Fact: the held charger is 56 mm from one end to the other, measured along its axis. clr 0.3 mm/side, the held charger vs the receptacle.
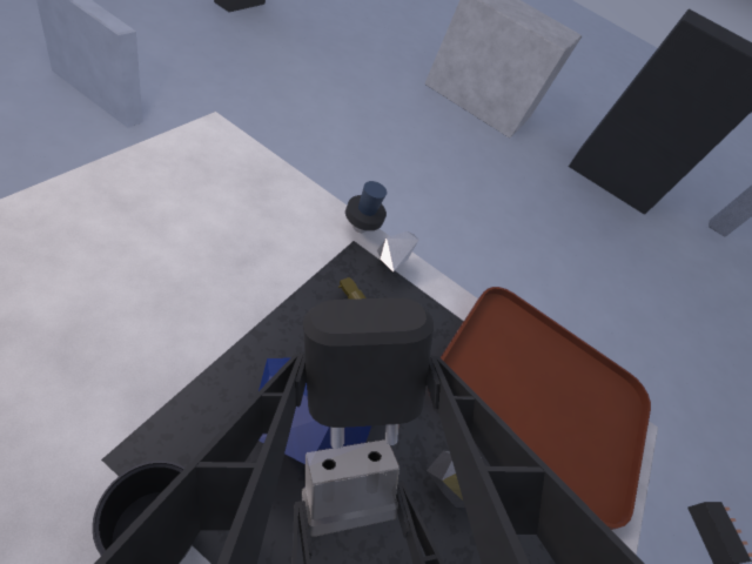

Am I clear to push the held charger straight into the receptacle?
No. Swing the held charger's back end 7° farther from the camera, pivoting on its tip. Turn it 10° counterclockwise, as seen from its back end. Shift the held charger 4.1 mm left and 15.8 mm farther from the camera. Then slide it straight in.
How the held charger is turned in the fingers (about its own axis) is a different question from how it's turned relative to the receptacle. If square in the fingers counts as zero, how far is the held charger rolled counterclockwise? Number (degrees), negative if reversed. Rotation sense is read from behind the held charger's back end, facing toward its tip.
+5
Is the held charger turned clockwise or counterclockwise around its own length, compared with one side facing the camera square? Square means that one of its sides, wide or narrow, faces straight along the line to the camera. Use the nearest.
Counterclockwise
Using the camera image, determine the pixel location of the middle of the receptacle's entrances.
(352, 460)
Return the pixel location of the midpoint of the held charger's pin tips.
(364, 442)
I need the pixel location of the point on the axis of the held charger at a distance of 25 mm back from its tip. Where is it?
(366, 391)
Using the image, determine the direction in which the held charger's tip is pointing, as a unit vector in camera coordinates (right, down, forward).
[-0.03, 0.85, 0.53]
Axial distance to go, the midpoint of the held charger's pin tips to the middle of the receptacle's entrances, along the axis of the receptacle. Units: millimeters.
25.0 mm
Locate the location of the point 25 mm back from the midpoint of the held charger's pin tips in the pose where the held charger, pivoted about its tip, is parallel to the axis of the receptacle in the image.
(368, 384)
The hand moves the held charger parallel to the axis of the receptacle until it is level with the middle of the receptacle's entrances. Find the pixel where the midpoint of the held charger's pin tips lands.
(360, 493)
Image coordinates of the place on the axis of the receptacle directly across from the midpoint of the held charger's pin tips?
(355, 411)
